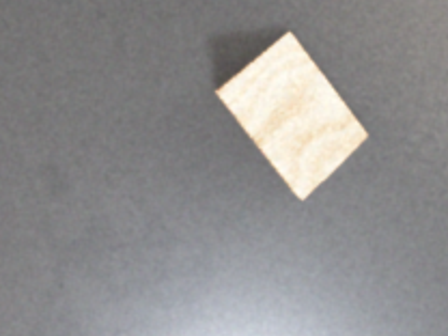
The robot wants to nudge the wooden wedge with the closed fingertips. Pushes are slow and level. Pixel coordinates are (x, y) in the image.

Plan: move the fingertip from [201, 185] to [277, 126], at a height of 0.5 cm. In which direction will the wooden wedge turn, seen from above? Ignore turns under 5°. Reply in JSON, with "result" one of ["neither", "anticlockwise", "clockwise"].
{"result": "neither"}
